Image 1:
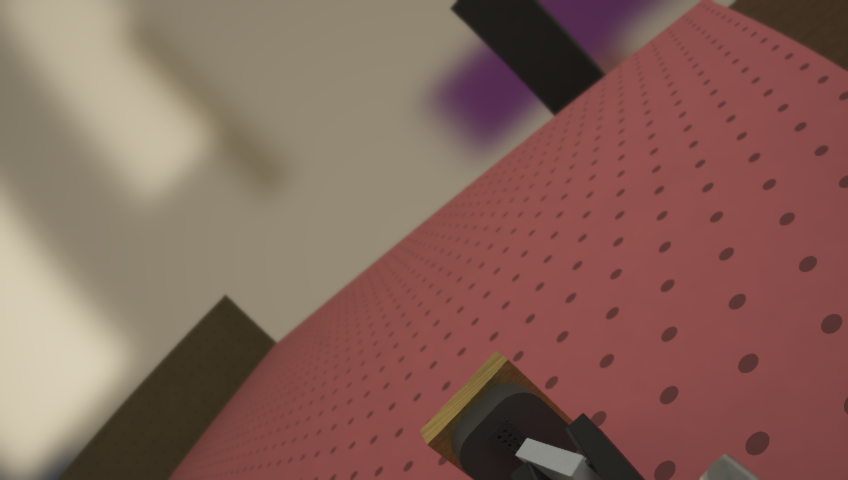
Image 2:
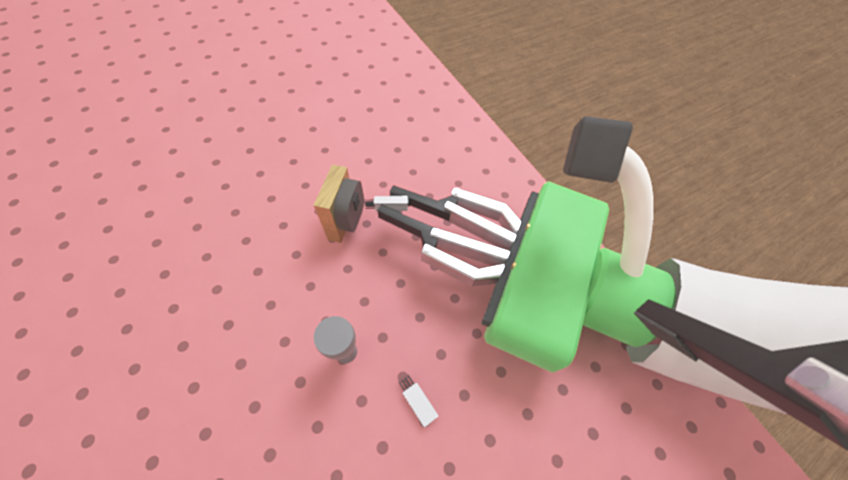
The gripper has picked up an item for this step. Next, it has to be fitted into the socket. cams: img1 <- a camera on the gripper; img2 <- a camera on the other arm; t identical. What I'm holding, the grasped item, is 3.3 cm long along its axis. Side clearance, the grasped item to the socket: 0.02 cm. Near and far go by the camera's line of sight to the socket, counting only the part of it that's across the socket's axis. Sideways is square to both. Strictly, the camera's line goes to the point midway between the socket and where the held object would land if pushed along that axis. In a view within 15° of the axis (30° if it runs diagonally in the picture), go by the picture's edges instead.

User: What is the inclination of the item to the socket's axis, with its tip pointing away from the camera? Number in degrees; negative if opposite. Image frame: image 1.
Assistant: +2
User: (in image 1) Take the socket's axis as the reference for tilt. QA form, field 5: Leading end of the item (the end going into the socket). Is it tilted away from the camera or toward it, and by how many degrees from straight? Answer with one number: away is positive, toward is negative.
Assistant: 2°
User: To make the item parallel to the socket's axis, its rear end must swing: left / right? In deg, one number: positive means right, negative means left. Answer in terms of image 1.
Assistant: -15
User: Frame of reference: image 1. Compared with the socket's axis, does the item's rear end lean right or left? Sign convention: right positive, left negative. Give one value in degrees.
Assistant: +15
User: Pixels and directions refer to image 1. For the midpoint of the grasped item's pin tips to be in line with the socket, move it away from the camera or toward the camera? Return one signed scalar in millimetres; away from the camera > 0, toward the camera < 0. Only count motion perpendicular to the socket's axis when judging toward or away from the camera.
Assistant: -0.8
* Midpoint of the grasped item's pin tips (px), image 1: (518, 450)
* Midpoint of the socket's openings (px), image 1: (510, 441)
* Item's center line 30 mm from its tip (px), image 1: (581, 473)
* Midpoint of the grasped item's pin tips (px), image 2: (364, 204)
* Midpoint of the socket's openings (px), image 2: (357, 201)
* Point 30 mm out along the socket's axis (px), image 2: (395, 210)
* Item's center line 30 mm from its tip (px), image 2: (404, 203)
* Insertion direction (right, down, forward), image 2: [-0.98, -0.21, 0.06]
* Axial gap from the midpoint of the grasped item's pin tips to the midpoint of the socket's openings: 5.8 mm
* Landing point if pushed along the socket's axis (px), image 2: (357, 202)
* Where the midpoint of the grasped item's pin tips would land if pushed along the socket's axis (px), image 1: (511, 442)
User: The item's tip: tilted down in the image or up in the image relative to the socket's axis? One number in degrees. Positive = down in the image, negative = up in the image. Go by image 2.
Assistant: +13
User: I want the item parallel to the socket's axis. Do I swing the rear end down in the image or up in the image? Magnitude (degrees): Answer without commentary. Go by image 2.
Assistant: Down, 13 deg
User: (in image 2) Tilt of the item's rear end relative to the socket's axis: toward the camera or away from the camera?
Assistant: Away
